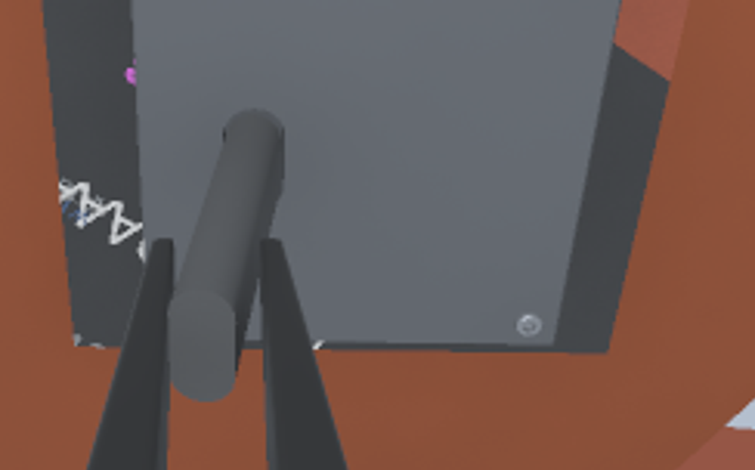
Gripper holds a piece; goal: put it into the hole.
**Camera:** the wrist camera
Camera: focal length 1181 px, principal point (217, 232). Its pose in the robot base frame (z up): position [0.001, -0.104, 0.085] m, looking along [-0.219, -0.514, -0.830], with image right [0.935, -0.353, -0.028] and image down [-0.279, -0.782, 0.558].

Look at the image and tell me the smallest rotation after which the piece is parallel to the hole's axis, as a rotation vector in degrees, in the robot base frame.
[4, 7, 0]
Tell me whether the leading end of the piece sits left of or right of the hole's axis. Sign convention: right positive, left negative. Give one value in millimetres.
-0.1
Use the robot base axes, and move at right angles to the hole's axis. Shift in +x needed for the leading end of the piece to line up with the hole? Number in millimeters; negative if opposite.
0.1
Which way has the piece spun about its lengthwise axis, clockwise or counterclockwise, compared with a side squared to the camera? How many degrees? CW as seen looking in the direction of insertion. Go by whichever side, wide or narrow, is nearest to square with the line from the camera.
counterclockwise, 12.7 deg
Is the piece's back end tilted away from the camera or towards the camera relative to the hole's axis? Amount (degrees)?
towards, 1.3 deg
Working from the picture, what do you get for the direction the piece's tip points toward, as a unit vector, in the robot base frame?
[0.12, -0.07, -0.99]
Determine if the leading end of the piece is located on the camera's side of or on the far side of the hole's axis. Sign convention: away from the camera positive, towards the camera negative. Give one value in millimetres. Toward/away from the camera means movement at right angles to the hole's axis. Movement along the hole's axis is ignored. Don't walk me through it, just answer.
0.1
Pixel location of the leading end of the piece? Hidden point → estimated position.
(253, 164)
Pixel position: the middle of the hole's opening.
(253, 161)
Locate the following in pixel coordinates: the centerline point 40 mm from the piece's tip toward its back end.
(212, 308)
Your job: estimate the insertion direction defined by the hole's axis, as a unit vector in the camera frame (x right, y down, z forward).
[0.03, -0.56, 0.83]
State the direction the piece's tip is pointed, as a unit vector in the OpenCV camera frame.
[0.16, -0.53, 0.83]
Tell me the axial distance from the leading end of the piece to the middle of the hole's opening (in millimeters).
0.8 mm
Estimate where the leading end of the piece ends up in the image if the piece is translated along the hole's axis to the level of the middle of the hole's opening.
(253, 162)
